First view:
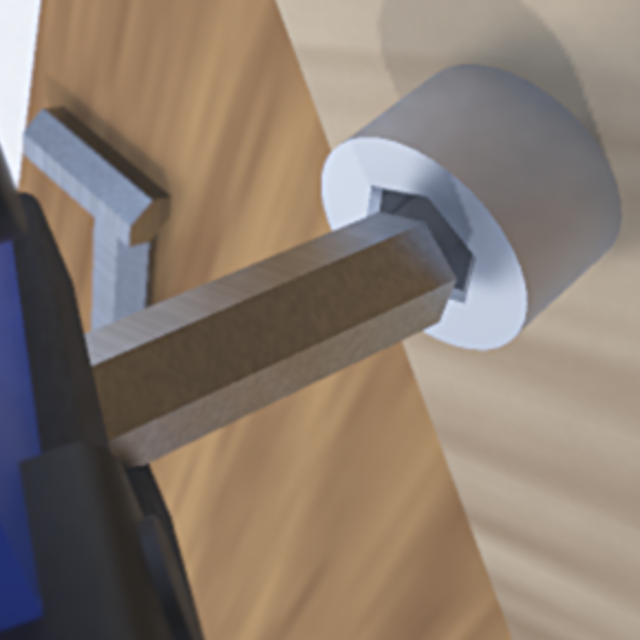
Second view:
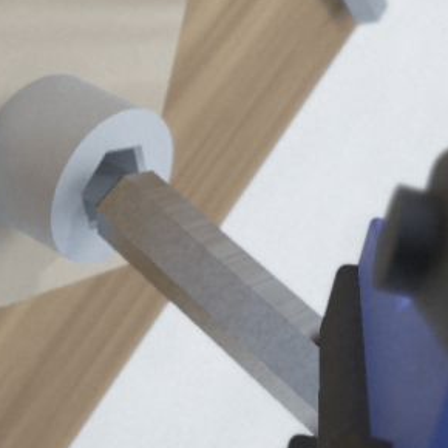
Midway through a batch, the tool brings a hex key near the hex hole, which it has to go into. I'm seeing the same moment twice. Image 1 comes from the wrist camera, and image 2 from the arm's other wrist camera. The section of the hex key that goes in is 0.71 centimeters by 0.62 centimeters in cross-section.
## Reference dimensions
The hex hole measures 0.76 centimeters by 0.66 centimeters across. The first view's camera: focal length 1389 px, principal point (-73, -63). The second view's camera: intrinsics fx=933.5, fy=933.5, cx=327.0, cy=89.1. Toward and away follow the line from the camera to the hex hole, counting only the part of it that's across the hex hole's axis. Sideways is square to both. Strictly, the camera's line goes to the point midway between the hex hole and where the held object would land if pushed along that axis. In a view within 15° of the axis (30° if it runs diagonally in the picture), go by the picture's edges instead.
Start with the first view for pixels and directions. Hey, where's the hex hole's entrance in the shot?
(417, 243)
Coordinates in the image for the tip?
(413, 264)
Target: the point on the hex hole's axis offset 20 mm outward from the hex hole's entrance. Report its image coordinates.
(187, 433)
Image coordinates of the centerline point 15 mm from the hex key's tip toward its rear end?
(224, 348)
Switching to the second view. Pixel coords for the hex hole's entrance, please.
(115, 186)
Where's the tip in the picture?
(121, 198)
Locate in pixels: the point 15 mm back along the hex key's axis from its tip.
(243, 307)
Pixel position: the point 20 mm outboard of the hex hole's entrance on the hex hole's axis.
(297, 281)
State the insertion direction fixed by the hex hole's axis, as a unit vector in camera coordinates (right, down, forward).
[-0.83, -0.33, 0.46]
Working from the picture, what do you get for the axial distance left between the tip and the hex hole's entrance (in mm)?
2
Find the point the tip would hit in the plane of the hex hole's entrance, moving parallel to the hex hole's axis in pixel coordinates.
(105, 190)
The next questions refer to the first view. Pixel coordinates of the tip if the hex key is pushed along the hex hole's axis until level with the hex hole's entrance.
(434, 246)
